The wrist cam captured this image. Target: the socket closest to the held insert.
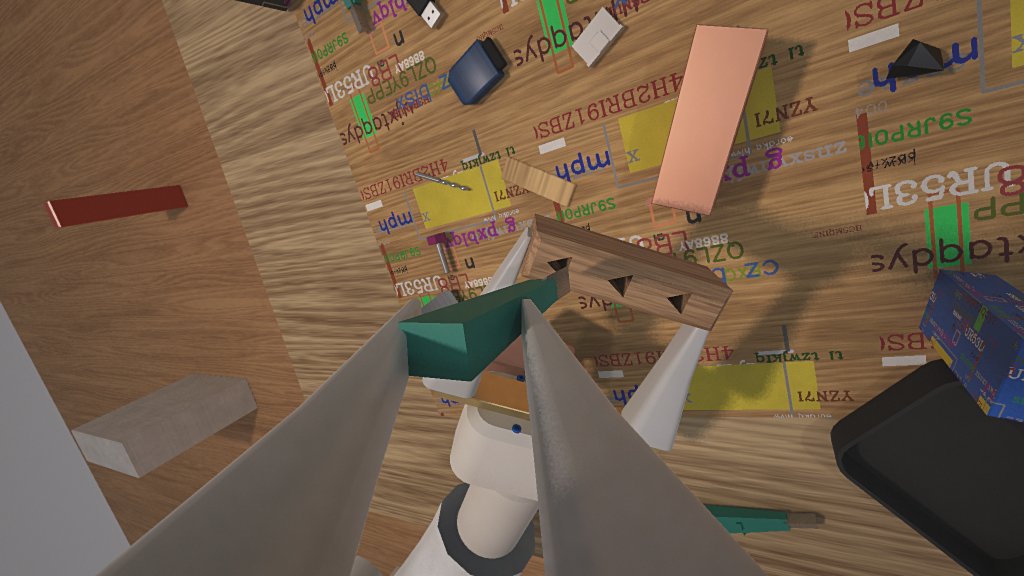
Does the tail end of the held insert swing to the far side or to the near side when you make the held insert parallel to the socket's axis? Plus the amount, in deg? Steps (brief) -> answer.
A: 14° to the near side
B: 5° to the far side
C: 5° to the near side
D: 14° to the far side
Tip at (562, 278)
50 mm back along its center line: (497, 315)
If it were straight, that would be at (577, 347)
The difference has a component of 38.8 px to the near side
At about 3.25 px/mm, that's 38.8 / 3.25 = 11.9 mm
Its tail end leans asin(11.9 / 50) = 14° that way, so its tip points to the far side
Answer: D
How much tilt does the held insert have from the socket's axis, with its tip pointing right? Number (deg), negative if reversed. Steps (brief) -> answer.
Tip at (562, 278)
50 mm back along its center line: (497, 315)
If it were straight, that would be at (577, 347)
The difference has a component of 71.4 px left
At about 3.65 px/mm, that's 71.4 / 3.65 = 19.6 mm
Its tail end leans asin(19.6 / 50) = 23° that way, so its tip points right
Answer: 23
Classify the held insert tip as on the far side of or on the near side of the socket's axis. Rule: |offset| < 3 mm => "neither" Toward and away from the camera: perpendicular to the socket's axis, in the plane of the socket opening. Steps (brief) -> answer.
Tip at (562, 278), socket at (561, 266)
Gap along the axis ≈ 12.4 mm
Pushed straight in, it lands at (559, 267)
Its miss has a component of 0.5 px to the far side
Scale that way ≈ 2.36 px/mm
Offset = 0.5 / 2.36 = 0.2 mm
Answer: neither
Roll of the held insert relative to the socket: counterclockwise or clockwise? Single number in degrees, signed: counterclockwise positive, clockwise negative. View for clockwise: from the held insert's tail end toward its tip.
27
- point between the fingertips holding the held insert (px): (471, 315)
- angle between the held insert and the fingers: 30°
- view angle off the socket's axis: 21°
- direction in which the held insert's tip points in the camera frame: [0.46, -0.23, 0.86]
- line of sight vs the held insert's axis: 24°
